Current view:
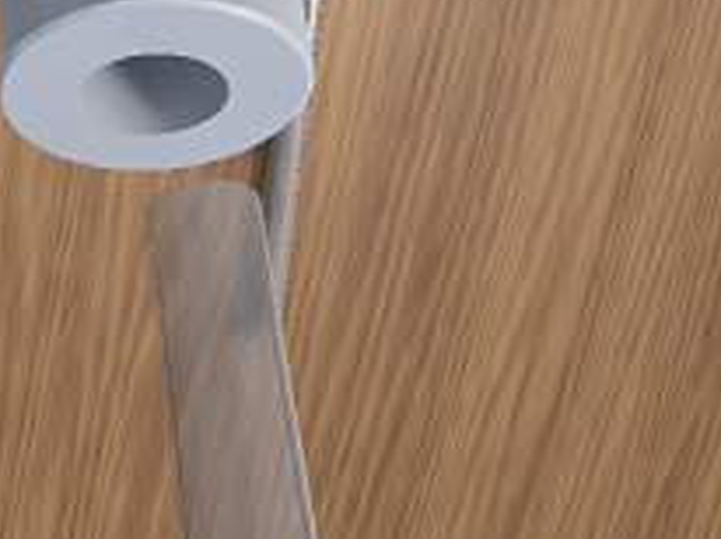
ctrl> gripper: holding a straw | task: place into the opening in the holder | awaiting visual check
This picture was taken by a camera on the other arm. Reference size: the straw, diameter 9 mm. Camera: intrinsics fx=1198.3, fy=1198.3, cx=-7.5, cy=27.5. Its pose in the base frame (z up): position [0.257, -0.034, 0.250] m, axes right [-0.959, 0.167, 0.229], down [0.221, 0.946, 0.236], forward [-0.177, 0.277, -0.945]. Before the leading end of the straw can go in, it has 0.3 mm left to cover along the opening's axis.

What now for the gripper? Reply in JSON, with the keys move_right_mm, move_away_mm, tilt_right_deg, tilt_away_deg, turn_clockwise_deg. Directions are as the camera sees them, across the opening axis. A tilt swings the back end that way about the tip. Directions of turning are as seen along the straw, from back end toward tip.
{"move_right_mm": -2.8, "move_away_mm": -16.1, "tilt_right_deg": -2, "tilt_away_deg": 0, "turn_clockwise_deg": 0}
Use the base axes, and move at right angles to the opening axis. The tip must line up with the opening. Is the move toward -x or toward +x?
+x
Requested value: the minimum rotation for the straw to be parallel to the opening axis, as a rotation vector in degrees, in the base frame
[0, 2, -1]
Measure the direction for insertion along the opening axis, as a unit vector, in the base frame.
[-0.30, -0.61, -0.74]
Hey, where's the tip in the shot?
(201, 207)
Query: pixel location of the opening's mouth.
(152, 96)
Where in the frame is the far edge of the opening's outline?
(156, 134)
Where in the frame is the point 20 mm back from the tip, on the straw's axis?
(237, 471)
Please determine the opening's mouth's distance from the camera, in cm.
8.2 cm
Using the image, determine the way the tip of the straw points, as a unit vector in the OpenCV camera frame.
[-0.02, -0.81, 0.58]
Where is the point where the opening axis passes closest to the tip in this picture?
(152, 100)
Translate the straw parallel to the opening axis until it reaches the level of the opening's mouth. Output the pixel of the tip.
(201, 203)
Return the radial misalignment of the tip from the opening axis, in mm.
16 mm
